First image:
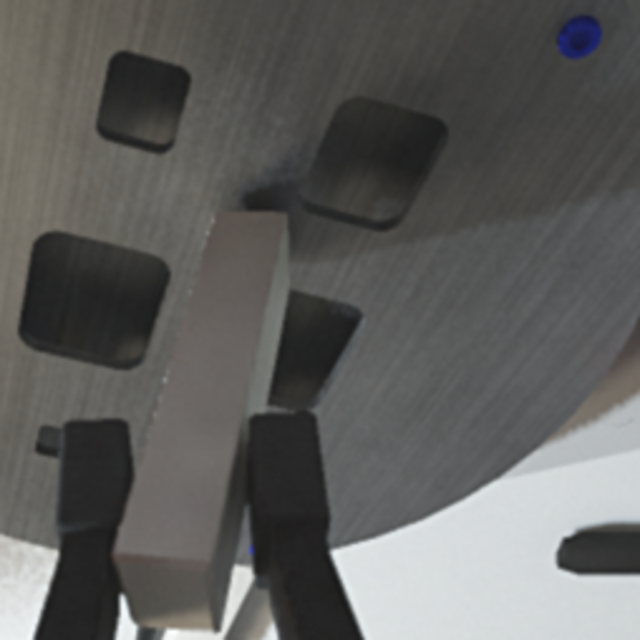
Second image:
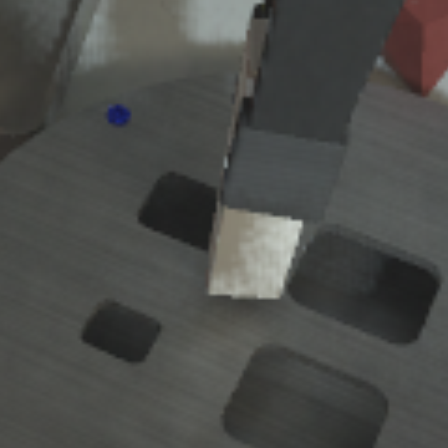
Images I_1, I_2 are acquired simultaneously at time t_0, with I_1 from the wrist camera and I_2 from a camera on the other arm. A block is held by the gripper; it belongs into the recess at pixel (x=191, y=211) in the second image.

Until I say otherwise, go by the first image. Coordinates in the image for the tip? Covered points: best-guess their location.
(253, 248)
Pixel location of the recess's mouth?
(371, 168)
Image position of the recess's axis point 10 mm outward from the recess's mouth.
(374, 202)
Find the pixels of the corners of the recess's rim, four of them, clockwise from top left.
(344, 90), (457, 123), (394, 236), (292, 209)
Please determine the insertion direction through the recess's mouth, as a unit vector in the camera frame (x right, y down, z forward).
[0.08, -0.79, 0.61]
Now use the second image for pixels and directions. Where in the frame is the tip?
(243, 274)
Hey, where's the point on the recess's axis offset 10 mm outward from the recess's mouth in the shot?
(196, 185)
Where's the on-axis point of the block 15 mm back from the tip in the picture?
(251, 241)
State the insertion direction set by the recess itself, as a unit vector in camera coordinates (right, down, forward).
[-0.03, 0.50, 0.87]
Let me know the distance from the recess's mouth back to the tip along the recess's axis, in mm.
4
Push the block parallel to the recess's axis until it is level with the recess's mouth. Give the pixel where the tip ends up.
(240, 283)
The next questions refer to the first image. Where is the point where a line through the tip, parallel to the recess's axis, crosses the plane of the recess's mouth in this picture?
(253, 235)
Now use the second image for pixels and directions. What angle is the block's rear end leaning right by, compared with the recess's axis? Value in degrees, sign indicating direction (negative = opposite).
-1
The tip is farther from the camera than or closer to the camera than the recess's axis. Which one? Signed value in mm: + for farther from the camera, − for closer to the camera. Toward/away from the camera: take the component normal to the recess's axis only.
-19
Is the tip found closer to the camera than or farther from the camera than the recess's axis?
closer
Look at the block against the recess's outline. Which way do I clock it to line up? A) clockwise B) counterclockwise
A
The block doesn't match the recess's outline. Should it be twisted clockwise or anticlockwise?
clockwise
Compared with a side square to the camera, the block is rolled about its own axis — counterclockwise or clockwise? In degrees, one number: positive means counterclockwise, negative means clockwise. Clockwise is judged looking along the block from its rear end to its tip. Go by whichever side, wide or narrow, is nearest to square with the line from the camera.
+10
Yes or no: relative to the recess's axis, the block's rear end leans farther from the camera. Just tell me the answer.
no
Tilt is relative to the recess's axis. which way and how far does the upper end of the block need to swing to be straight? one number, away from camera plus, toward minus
+7°
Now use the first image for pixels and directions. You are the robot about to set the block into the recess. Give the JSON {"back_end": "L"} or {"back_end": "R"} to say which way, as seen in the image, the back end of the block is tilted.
{"back_end": "L"}
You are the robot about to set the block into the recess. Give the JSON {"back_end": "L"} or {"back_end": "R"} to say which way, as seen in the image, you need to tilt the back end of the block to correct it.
{"back_end": "R"}
